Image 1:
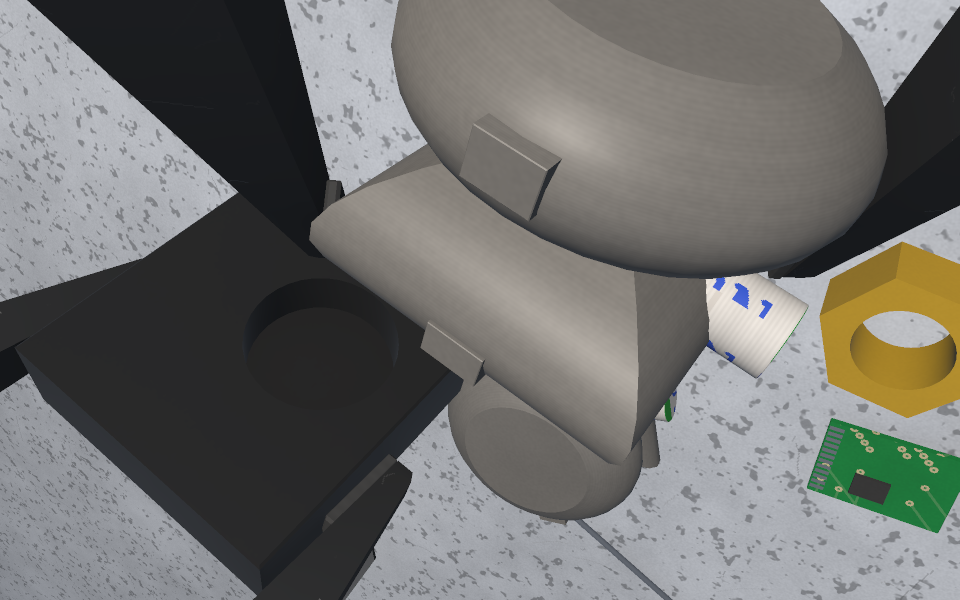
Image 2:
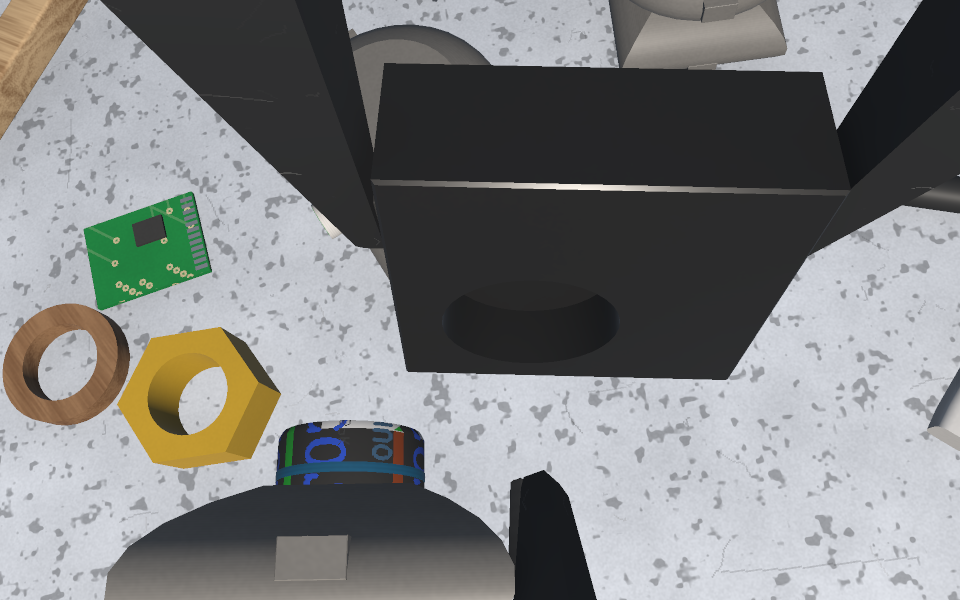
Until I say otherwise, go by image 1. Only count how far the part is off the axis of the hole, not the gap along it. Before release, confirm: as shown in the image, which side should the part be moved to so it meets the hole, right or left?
Left

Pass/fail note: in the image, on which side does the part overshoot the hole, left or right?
Right

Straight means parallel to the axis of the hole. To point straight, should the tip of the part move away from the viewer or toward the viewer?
away

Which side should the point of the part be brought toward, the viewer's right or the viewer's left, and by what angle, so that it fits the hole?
The viewer's right, 1.5°

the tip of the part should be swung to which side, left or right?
right

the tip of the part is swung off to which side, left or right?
left
